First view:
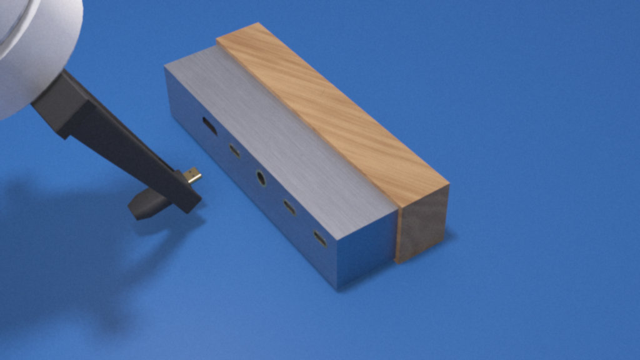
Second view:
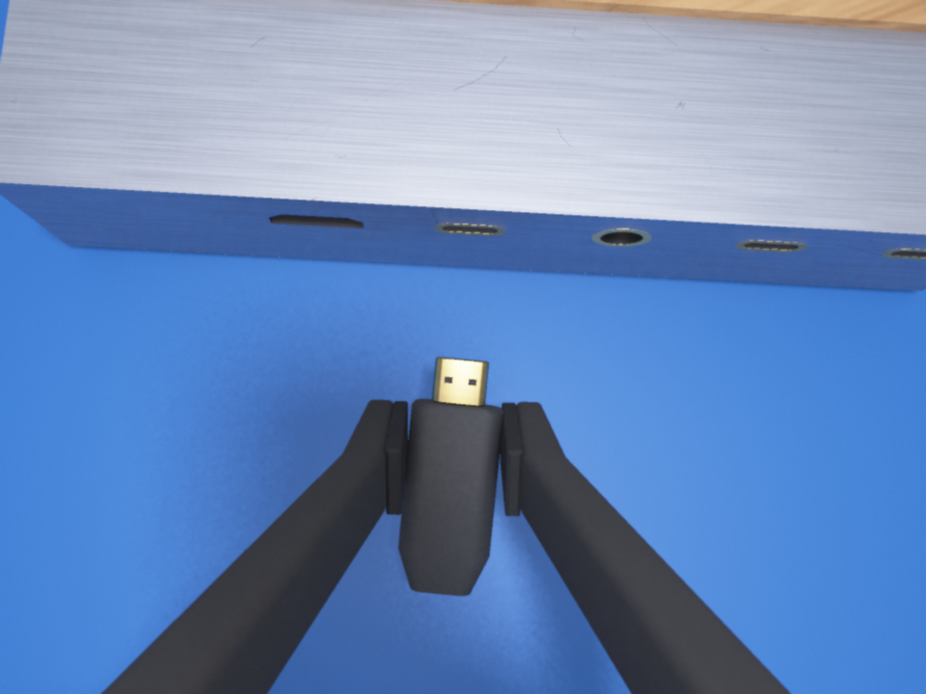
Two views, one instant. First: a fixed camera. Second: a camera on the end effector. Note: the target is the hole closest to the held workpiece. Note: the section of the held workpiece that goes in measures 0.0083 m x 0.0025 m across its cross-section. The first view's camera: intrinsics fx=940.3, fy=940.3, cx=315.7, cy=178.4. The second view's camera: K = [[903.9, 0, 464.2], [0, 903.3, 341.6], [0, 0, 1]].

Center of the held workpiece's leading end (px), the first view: (198, 171)
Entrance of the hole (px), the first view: (234, 151)
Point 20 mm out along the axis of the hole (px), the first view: (197, 167)
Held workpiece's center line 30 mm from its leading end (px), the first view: (143, 206)
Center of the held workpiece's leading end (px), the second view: (462, 358)
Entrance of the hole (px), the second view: (470, 229)
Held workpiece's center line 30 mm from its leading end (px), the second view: (444, 550)
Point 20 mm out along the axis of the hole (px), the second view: (464, 357)
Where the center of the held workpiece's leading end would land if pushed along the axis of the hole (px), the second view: (467, 235)
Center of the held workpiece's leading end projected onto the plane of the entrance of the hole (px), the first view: (234, 155)
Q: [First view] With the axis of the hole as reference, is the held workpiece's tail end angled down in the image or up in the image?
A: Down
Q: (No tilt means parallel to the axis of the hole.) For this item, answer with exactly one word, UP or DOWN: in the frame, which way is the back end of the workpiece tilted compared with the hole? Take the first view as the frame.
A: DOWN
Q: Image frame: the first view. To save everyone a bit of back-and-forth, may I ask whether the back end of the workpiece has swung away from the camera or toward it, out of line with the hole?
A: Away
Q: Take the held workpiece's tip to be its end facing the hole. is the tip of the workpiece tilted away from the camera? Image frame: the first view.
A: no
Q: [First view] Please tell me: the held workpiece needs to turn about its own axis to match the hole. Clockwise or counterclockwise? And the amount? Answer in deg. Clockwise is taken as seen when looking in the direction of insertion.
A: Clockwise, 2°
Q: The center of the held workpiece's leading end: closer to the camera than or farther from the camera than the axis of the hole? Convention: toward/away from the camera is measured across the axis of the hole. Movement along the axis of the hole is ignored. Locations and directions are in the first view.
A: Farther
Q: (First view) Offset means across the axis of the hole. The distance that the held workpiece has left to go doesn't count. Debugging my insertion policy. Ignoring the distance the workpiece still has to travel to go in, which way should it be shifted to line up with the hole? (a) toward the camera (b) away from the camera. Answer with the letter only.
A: a
